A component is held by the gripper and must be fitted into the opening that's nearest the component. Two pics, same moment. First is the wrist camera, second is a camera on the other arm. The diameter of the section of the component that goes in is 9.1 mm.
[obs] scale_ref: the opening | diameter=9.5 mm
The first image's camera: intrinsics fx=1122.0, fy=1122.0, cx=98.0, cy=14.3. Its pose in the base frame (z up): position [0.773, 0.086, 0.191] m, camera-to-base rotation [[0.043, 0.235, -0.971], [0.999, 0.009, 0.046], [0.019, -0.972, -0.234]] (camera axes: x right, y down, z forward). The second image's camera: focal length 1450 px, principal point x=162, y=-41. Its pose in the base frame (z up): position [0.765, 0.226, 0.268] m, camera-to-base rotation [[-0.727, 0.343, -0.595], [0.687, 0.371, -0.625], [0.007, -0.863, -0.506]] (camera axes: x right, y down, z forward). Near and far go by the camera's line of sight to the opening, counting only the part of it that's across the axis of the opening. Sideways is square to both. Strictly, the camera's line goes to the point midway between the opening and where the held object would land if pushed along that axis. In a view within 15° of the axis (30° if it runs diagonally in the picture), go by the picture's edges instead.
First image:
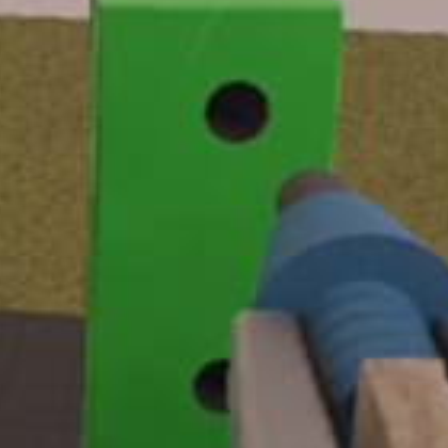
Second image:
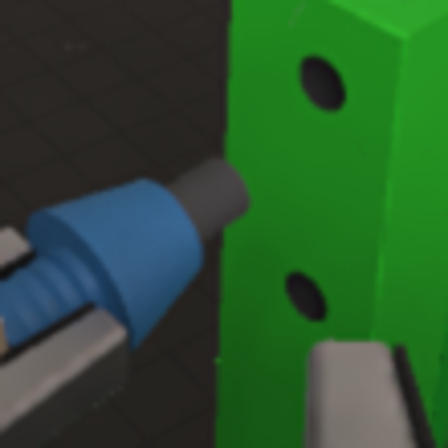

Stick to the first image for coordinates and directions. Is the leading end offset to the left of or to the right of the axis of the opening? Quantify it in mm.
3 mm right
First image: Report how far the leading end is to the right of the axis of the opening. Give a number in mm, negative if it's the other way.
3
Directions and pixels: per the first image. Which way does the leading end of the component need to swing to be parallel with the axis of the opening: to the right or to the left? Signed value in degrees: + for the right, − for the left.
-5
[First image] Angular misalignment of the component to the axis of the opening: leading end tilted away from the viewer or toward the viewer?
toward
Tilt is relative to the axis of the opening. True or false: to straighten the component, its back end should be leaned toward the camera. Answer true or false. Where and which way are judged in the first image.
true
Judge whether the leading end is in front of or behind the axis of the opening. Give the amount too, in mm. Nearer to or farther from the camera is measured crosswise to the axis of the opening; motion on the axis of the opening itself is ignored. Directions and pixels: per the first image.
5 mm behind
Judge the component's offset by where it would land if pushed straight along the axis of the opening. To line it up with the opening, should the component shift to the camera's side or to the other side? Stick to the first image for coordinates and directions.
the camera's side
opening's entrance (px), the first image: x=237, y=112
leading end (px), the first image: x=312, y=199
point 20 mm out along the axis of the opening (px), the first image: x=263, y=163
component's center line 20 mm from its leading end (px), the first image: x=346, y=294
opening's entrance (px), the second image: x=322, y=83
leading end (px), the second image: x=228, y=185
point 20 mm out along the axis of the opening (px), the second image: x=229, y=139
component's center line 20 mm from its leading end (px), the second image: x=118, y=259
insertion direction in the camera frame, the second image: [0.73, -0.34, 0.60]
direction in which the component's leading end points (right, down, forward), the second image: [0.75, -0.41, 0.51]
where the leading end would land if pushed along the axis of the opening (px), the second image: x=346, y=112
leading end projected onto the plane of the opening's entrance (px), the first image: x=271, y=129
